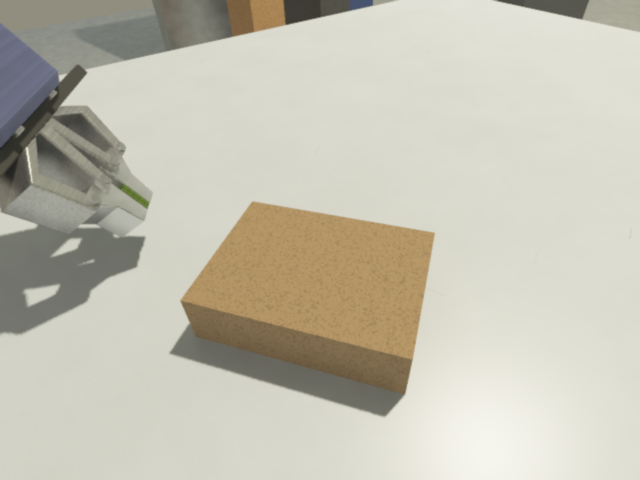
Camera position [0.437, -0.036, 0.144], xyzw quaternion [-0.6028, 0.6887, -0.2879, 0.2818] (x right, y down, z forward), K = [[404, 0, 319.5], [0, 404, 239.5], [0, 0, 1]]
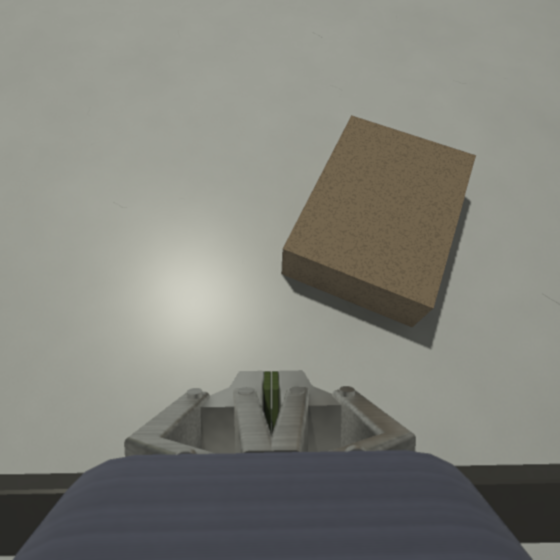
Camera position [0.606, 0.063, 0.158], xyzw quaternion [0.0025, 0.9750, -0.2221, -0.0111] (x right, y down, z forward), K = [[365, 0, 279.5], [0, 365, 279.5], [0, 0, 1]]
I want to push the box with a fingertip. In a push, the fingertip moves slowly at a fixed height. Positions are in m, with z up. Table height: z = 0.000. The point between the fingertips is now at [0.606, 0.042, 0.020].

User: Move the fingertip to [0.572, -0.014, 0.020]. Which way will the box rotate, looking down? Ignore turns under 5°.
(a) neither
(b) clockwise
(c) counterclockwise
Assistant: a
